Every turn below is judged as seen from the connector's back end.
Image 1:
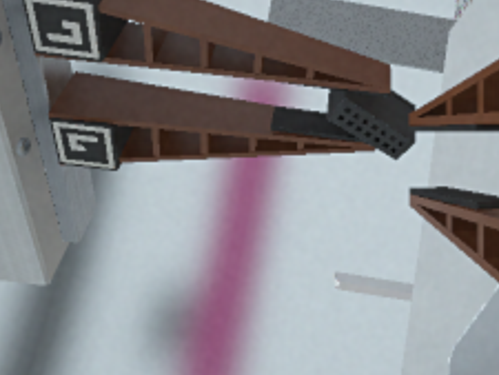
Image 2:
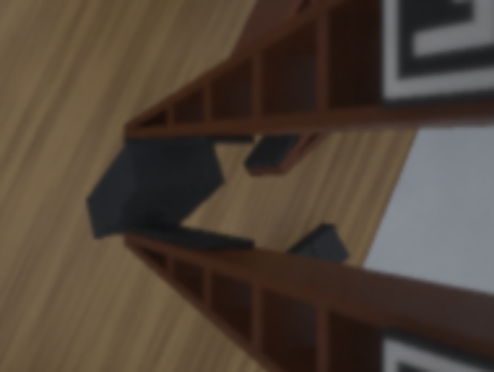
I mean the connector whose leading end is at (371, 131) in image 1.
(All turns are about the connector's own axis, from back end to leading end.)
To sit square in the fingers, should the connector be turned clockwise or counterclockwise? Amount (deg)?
Clockwise, 28°
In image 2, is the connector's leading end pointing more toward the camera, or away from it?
Away
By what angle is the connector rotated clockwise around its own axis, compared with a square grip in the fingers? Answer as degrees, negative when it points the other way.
-28
